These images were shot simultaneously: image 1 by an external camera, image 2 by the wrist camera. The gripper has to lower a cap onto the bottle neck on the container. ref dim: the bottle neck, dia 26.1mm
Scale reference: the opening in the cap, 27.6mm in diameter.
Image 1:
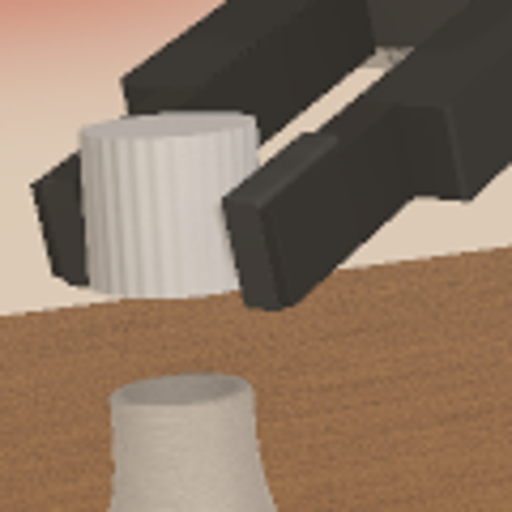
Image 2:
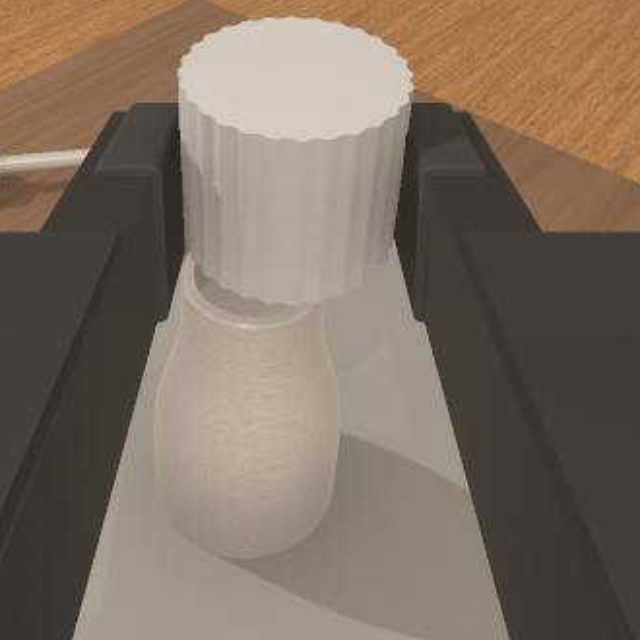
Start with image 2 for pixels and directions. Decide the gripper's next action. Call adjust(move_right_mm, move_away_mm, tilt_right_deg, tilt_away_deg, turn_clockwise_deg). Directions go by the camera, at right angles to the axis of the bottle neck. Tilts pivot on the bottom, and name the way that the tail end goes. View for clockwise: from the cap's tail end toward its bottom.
adjust(-5.3, 8.9, 1, 1, 0)
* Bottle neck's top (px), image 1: (180,389)
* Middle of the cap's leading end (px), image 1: (178,280)
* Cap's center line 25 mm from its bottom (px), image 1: (168,147)
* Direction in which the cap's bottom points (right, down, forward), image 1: [0.07, 0.99, 0.07]
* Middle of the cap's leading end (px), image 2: (288,229)
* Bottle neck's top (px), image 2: (254,272)
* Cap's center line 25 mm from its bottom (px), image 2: (294,96)
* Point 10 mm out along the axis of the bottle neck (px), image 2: (256,229)
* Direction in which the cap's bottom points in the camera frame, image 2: [-0.04, 0.81, 0.58]
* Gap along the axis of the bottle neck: 18 mm
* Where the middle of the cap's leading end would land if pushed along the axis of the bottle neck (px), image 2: (282,310)
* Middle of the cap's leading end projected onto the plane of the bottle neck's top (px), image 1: (186,376)
